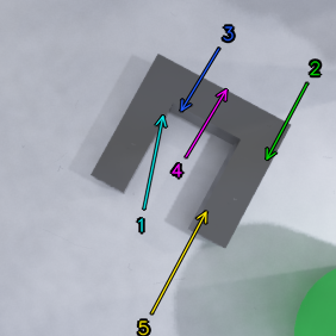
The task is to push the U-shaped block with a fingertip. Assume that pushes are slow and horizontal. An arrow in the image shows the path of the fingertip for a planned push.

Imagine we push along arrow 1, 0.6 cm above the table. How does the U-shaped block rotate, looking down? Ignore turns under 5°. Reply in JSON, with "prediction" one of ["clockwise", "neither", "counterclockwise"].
{"prediction": "clockwise"}
